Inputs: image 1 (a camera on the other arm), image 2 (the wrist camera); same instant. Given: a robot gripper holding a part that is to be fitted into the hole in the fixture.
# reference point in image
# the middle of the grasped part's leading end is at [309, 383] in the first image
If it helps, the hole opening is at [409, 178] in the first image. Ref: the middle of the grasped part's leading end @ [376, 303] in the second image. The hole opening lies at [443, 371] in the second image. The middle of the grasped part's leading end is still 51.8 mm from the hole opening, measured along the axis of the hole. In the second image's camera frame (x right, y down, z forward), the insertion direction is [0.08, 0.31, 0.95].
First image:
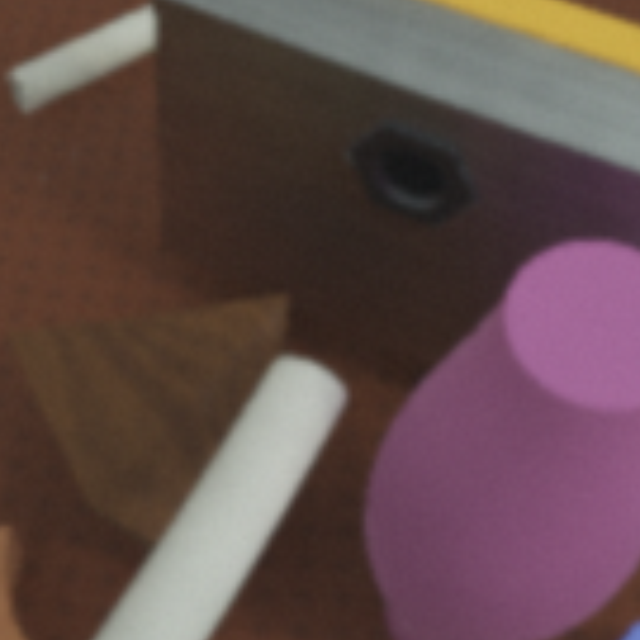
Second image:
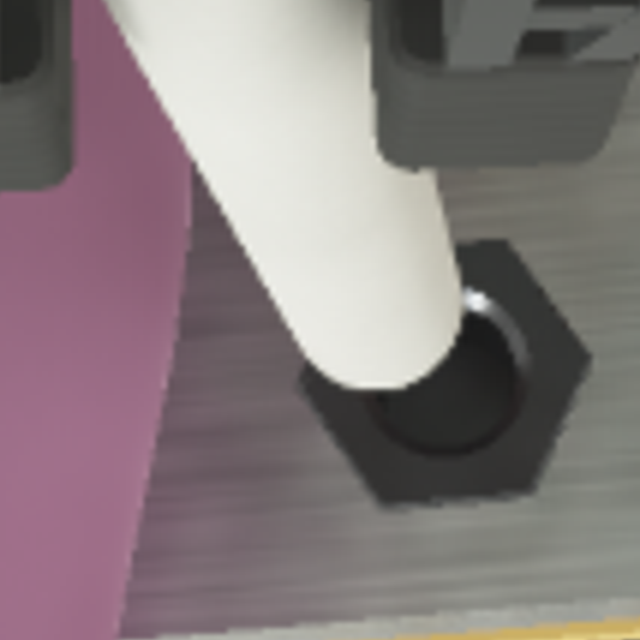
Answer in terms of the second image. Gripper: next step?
Shift the part 3 mm right and 3 mm toward the top of the picture. Then guide it straight in.
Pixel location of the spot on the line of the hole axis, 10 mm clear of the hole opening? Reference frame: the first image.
[389, 214]
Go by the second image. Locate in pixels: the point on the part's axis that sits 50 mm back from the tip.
[314, 150]
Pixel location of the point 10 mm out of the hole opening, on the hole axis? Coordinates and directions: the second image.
[439, 354]
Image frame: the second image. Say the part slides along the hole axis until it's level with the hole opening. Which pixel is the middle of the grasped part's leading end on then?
[408, 402]
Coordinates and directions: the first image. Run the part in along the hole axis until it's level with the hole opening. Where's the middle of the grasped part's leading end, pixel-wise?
[428, 176]
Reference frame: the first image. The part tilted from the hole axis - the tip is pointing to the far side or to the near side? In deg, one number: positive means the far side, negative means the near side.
0
